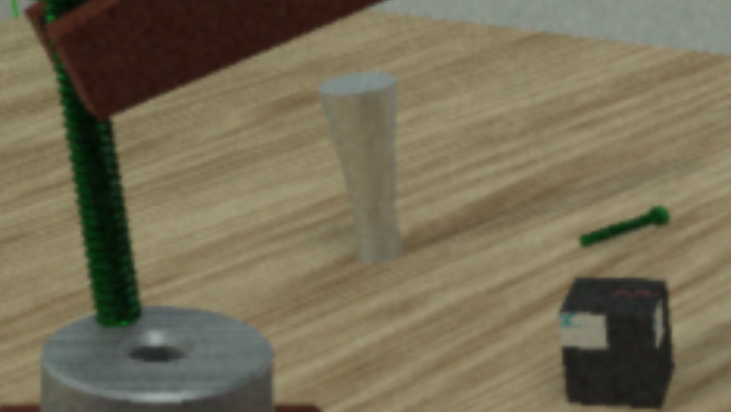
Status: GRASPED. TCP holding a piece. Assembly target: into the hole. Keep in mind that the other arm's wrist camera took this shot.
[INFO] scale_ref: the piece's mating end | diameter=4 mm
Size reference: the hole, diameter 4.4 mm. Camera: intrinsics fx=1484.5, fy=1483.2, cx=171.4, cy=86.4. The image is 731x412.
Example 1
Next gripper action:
Tilt the piece's back end 8° right and 4° away from the camera, pivoting on its tip. Move the piece 3.0 mm right and 5.1 mm towards the camera. Then push it straight in.
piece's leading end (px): (119, 318)
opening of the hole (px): (157, 346)
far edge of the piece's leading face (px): (119, 307)
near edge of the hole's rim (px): (157, 358)
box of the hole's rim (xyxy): [128, 336, 185, 358]
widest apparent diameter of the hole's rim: 56 px
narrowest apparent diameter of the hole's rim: 22 px
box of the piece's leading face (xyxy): [96, 307, 142, 329]
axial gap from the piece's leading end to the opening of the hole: 0.4 mm
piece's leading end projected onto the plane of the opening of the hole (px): (119, 322)
